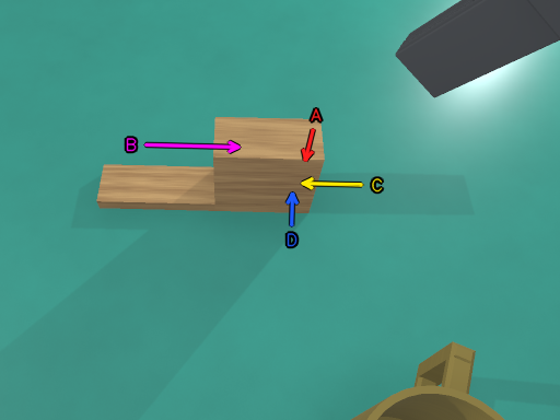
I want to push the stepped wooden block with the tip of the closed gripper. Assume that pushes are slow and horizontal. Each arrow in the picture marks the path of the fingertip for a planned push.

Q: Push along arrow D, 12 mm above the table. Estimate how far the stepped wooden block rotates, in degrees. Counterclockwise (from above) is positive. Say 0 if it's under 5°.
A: 15
